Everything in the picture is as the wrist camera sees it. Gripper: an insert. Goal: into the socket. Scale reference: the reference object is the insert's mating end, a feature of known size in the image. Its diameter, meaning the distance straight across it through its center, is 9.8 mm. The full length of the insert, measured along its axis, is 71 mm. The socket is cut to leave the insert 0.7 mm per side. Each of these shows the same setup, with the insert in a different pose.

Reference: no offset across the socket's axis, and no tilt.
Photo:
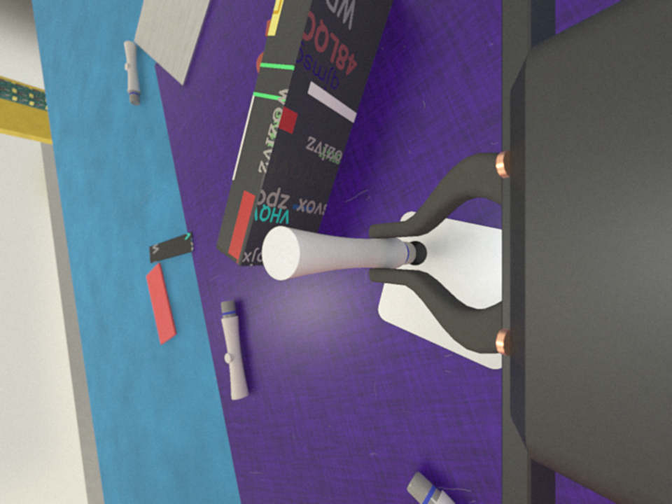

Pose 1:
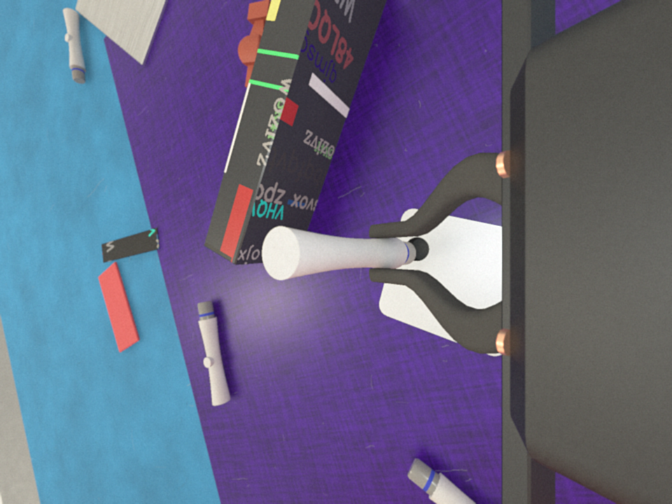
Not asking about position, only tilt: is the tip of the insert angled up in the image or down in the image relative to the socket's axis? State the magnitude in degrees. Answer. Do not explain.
1° down
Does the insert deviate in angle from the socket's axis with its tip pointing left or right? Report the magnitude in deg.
9° right
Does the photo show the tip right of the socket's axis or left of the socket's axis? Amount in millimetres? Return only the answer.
1 mm left
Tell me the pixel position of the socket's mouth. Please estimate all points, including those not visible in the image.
(416,249)
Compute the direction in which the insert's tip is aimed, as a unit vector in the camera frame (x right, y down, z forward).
[0.59, 0.00, 0.81]

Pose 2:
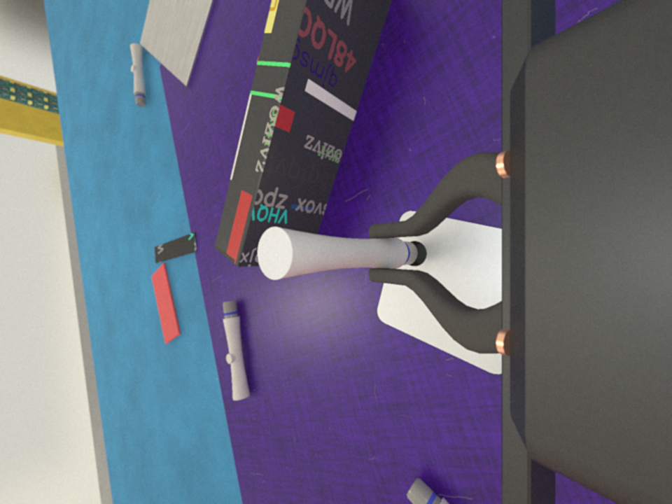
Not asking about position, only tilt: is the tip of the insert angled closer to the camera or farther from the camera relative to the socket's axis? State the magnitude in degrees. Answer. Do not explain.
1° closer
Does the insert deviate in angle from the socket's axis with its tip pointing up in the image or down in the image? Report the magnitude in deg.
0°
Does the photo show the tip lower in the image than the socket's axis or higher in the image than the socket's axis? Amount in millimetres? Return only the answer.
0 mm
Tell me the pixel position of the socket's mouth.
(414,253)
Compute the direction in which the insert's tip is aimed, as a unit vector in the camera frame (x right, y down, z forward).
[0.62, 0.00, 0.79]

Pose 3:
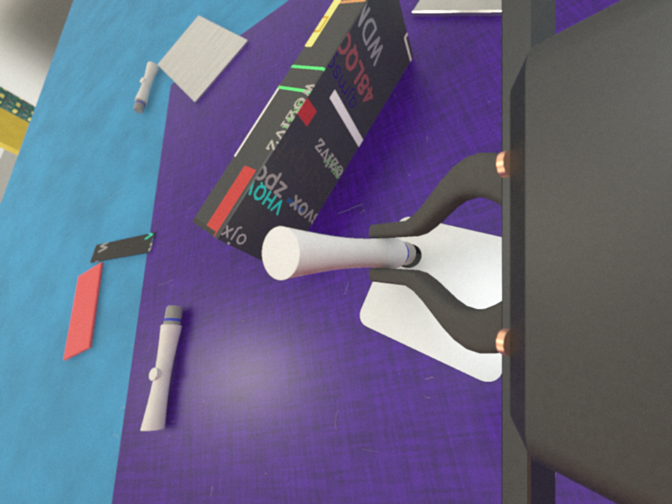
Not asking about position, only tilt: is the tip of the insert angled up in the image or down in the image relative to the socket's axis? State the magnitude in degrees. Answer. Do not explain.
17° up
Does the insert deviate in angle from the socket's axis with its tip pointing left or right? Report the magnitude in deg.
12° right
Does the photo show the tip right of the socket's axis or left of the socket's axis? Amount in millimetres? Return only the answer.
0 mm
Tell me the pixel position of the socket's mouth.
(408,255)
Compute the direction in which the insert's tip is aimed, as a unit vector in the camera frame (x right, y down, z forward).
[0.59, 0.00, 0.81]
